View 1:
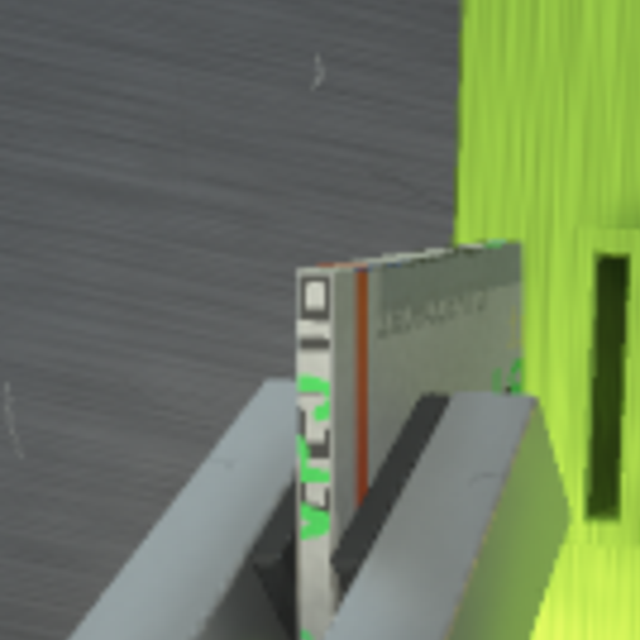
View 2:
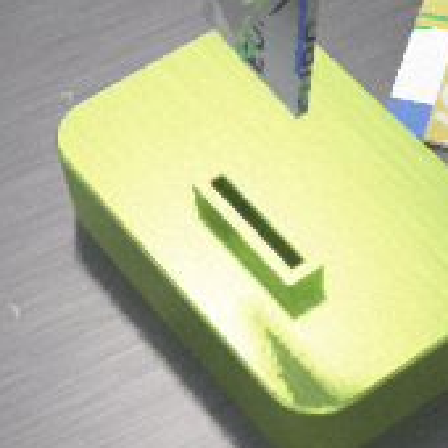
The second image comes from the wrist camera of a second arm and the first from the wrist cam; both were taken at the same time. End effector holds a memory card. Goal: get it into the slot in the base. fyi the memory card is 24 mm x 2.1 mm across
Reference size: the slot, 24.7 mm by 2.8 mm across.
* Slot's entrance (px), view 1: (606, 388)
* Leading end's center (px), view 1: (508, 396)
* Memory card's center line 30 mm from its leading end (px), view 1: (330, 471)
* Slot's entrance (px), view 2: (256, 220)
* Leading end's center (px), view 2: (254, 66)
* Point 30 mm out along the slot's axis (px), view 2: (245, 75)
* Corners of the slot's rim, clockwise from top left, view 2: (209, 181), (222, 174), (304, 260), (291, 268)
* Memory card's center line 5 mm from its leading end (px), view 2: (255, 37)
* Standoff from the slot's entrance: 29.4 mm
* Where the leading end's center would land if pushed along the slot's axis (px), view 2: (263, 208)
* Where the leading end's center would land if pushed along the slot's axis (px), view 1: (634, 375)
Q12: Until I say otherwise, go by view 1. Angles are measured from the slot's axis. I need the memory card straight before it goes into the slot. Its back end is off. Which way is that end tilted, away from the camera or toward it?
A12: Toward the camera.
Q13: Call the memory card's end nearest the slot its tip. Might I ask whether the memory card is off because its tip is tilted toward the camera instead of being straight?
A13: No
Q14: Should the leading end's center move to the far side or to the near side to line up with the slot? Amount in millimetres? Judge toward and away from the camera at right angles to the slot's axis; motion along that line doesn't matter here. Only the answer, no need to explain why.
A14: Far side, 2.8 mm
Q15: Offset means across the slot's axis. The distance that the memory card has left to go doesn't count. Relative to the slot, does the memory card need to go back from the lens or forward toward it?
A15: Back from the lens, 2.8 mm.
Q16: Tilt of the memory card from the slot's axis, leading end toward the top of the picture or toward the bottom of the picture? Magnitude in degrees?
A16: Up, 5 deg
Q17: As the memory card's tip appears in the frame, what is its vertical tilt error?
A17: Tip tilted up
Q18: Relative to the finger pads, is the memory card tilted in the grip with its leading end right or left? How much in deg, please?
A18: Left, 3 deg
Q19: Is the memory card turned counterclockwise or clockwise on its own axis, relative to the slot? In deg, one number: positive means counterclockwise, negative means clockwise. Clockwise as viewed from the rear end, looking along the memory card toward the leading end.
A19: 0
